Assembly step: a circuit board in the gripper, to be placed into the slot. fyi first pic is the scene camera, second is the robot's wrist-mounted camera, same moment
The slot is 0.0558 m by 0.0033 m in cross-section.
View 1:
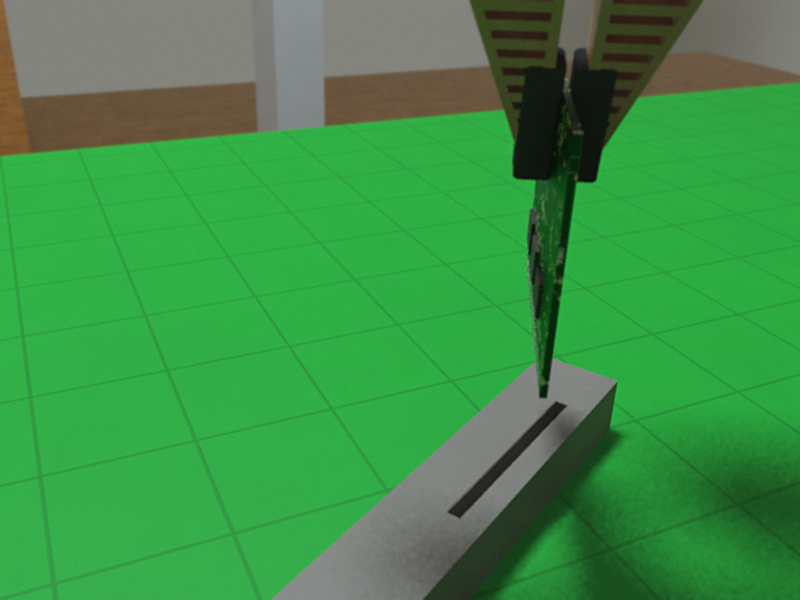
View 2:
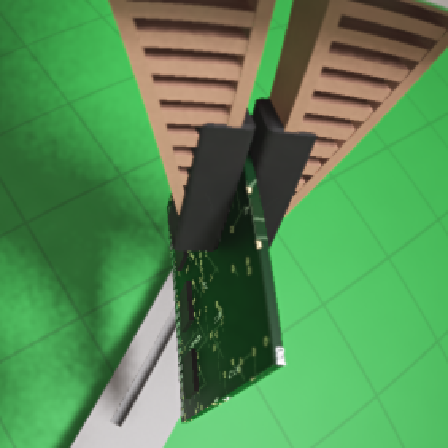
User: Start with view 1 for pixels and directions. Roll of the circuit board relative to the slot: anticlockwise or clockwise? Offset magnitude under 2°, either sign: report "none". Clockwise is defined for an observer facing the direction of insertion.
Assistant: Anticlockwise

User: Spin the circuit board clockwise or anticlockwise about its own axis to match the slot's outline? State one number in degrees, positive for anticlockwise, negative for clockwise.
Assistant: -30

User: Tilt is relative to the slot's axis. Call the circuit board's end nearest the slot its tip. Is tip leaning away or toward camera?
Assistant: away

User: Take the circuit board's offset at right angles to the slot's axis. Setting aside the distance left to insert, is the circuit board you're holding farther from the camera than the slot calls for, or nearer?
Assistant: Nearer

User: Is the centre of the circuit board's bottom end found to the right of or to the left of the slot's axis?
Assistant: Right

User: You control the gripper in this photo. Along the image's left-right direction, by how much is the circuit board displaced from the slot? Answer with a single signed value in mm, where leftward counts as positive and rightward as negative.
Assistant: -1.8 mm
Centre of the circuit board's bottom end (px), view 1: (535, 325)
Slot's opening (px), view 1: (513, 453)
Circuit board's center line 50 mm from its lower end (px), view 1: (561, 109)
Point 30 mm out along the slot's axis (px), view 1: (524, 347)
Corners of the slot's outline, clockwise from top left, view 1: (556, 400), (567, 404), (460, 517), (447, 511)
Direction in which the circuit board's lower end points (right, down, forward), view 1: [-0.02, 0.86, 0.52]
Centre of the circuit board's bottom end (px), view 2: (177, 307)
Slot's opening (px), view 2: (160, 343)
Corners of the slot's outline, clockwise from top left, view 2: (195, 267), (204, 272), (120, 426), (110, 421)
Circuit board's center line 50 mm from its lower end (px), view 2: (239, 189)
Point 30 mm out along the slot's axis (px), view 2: (179, 319)
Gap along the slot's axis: 36.6 mm
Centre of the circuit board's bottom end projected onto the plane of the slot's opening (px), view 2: (155, 339)
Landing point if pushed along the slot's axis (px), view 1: (520, 456)
